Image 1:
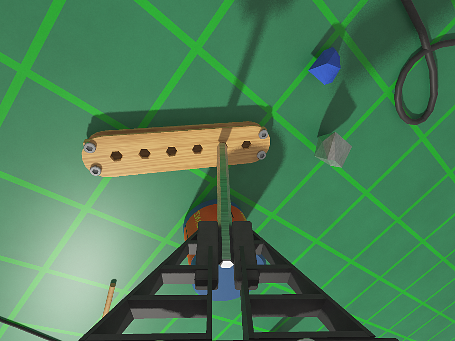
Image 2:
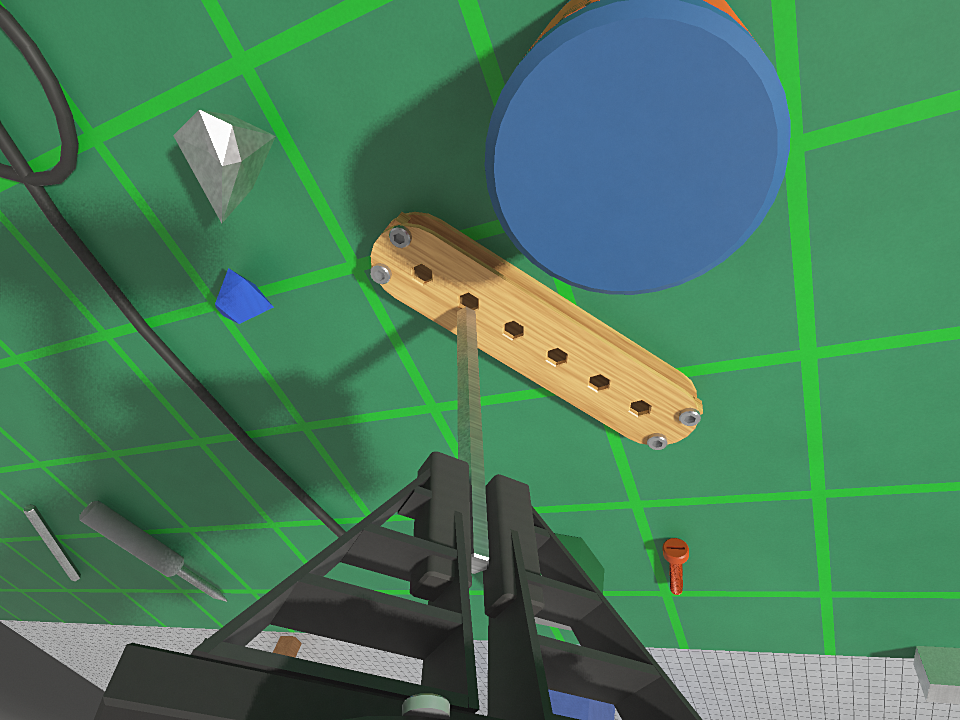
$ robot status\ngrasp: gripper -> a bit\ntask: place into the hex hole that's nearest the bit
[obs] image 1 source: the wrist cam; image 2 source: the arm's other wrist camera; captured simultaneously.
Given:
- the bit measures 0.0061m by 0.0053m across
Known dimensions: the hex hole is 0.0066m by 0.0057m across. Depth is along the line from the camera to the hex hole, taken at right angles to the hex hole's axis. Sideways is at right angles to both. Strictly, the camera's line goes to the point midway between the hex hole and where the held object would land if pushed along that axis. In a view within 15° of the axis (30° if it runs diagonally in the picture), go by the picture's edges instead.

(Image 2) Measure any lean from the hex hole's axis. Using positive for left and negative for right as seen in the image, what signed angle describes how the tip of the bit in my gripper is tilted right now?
13°
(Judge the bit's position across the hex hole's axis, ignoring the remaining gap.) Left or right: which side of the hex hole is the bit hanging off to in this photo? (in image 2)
right
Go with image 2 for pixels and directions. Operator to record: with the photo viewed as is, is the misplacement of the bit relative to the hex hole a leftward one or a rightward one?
Rightward
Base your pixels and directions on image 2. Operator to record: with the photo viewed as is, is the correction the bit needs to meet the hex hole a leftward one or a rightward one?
Leftward
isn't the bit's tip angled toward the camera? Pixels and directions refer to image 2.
no
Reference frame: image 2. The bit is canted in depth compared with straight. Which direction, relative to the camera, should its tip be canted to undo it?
Toward the camera
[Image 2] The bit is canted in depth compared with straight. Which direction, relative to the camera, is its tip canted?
Away from the camera
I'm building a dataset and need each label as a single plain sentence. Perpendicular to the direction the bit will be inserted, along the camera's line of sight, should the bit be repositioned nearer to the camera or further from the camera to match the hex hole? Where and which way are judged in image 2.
It should be repositioned nearer to the camera.
